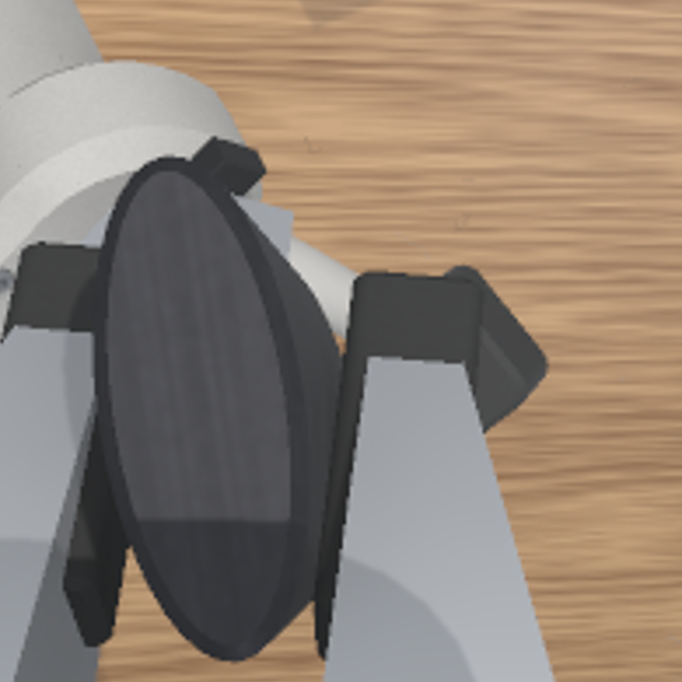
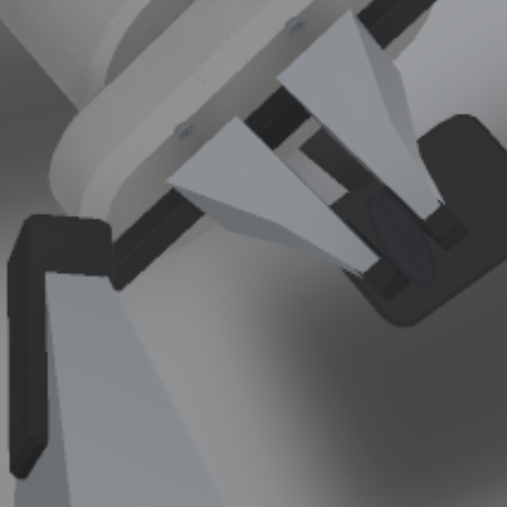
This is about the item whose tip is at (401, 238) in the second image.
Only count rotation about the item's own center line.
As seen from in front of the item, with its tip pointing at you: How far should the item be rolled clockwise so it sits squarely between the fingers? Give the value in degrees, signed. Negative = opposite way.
-14
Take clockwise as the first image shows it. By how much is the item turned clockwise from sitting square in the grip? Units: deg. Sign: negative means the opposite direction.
-14
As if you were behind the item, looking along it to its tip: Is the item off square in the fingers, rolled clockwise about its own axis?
No
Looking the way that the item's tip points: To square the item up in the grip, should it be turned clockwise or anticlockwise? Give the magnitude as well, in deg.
14° clockwise
